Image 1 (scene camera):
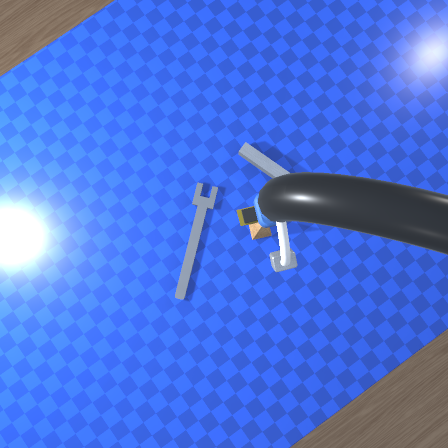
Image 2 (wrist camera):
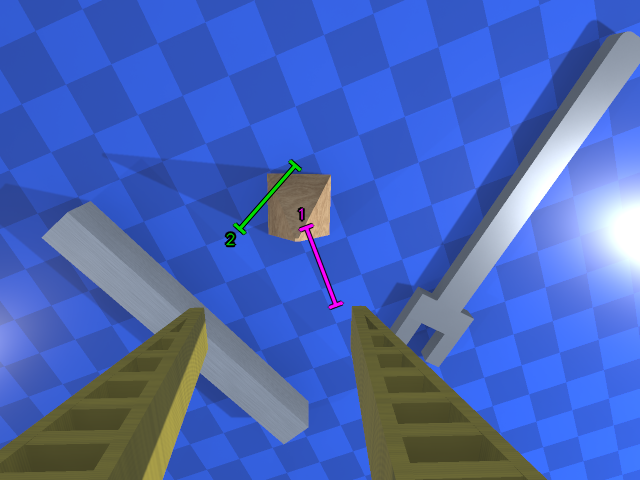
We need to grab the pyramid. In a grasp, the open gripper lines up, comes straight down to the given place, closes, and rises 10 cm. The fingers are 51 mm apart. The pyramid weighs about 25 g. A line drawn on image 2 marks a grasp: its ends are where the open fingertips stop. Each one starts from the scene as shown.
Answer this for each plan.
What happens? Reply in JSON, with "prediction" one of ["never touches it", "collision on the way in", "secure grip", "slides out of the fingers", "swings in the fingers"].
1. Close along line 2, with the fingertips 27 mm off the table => {"prediction": "slides out of the fingers"}
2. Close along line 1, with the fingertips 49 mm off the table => {"prediction": "collision on the way in"}
